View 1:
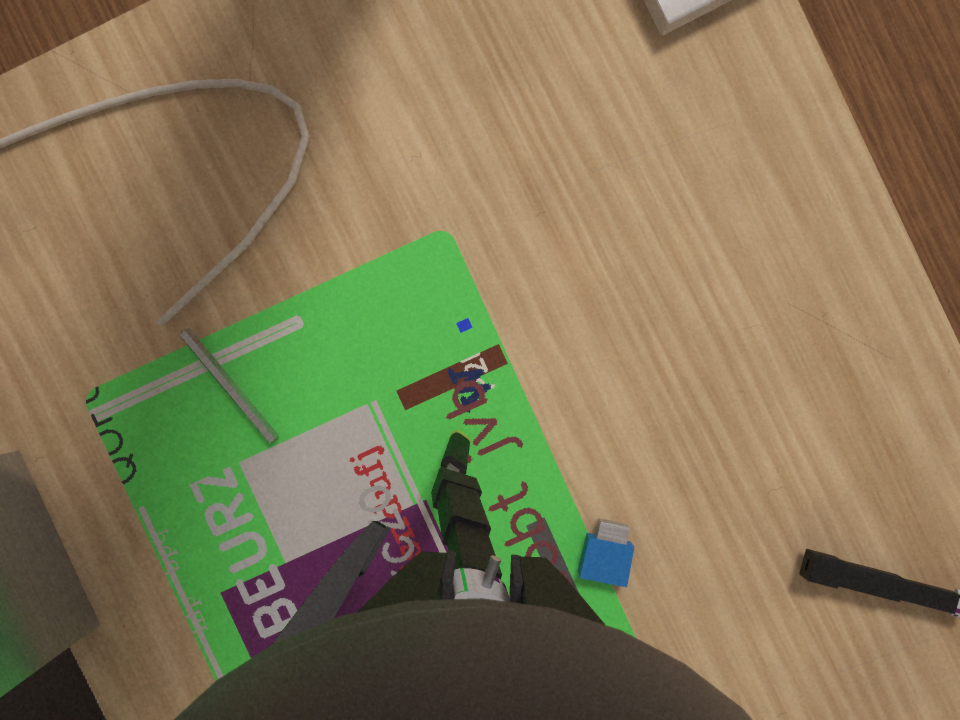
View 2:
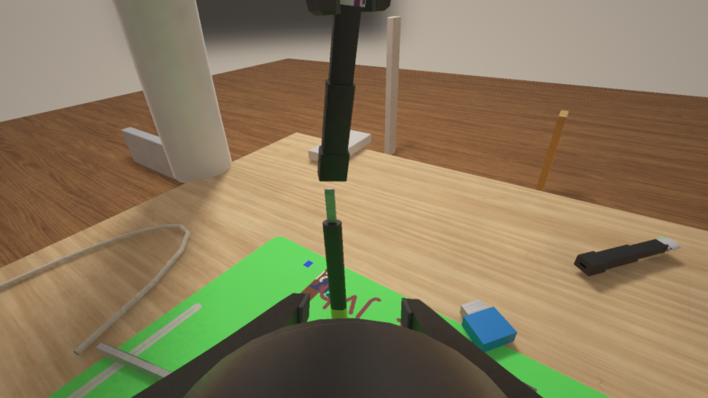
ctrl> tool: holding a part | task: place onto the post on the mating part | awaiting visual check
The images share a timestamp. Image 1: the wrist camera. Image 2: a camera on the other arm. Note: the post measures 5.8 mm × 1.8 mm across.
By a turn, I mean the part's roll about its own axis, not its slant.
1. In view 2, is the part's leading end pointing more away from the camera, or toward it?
Away
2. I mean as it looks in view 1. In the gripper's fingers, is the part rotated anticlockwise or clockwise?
Clockwise
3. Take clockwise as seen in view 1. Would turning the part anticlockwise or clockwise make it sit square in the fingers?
Anticlockwise
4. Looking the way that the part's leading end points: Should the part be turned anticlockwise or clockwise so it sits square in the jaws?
Anticlockwise
